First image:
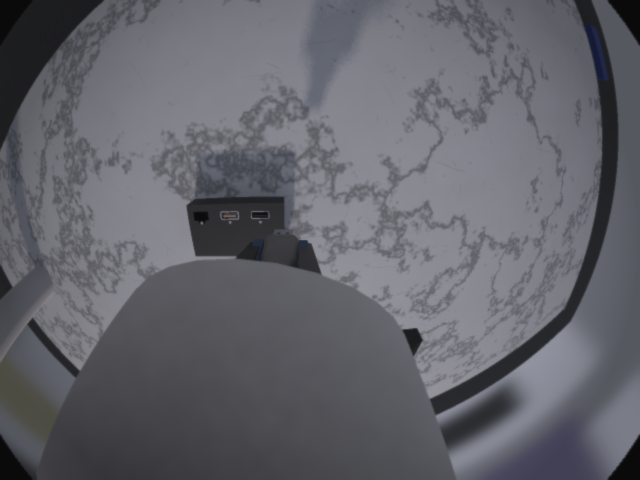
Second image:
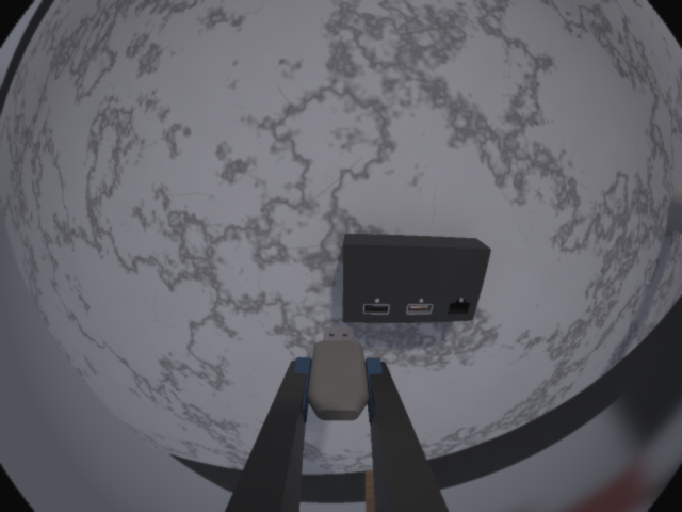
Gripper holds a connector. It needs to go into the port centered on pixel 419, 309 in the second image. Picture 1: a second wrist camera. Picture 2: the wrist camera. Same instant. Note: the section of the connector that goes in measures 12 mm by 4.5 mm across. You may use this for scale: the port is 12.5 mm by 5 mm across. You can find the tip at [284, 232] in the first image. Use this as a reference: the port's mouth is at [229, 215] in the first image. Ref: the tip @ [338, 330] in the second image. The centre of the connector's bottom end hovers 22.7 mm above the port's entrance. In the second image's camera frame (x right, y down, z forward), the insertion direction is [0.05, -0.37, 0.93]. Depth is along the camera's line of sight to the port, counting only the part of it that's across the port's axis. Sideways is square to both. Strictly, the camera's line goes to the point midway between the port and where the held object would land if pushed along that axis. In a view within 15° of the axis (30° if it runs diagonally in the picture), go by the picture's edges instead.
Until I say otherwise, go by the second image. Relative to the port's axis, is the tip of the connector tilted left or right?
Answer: left
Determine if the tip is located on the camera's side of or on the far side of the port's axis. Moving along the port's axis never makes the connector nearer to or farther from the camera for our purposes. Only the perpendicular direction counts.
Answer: camera's side
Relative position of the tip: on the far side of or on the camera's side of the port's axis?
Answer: camera's side
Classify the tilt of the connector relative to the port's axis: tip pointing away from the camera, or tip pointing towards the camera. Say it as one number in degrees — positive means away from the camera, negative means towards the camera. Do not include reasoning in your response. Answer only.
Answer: 0.8
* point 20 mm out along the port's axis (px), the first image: [222, 226]
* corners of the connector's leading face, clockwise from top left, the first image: [274, 229], [293, 229], [293, 235], [274, 235]
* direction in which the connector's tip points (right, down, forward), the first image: [-0.06, -0.46, 0.89]
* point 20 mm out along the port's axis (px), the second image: [428, 333]
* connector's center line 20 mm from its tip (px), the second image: [338, 364]
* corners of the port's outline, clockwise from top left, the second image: [408, 305], [431, 305], [430, 312], [407, 313]
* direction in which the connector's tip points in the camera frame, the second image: [0.00, -0.35, 0.94]
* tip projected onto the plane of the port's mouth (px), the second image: [341, 302]
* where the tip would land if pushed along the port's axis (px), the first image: [284, 219]
